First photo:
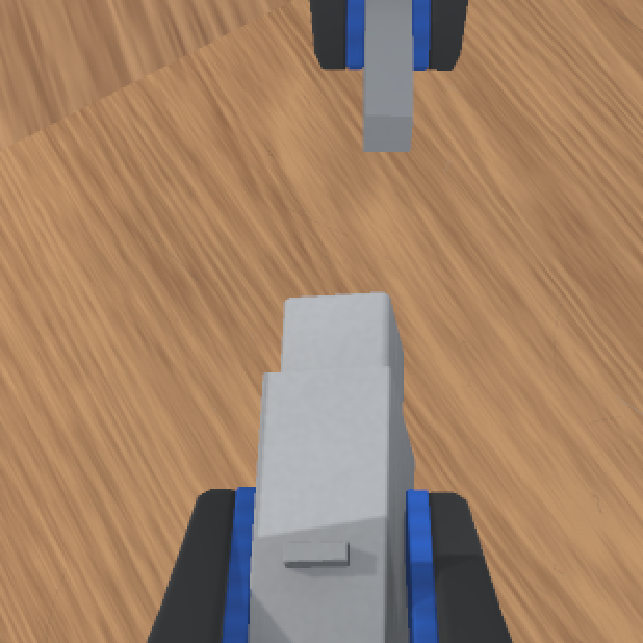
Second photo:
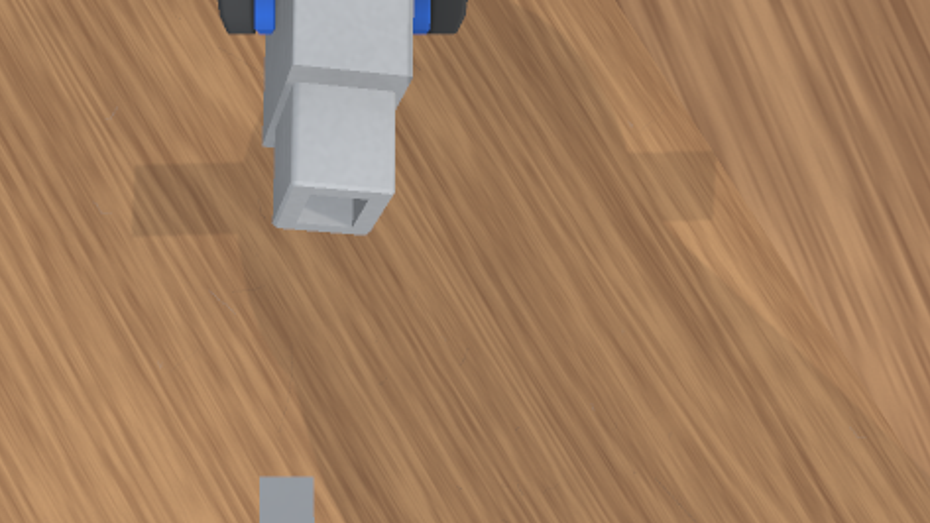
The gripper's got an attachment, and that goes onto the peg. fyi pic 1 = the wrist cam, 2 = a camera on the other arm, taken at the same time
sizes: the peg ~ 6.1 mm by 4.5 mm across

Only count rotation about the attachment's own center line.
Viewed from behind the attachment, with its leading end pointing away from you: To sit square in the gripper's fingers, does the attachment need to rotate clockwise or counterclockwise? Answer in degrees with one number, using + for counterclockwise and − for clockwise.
-9.6
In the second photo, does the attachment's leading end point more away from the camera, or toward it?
Toward
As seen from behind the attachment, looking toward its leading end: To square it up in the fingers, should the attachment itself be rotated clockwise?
Yes
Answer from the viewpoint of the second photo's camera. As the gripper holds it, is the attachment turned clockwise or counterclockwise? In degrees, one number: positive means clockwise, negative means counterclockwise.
+9.6
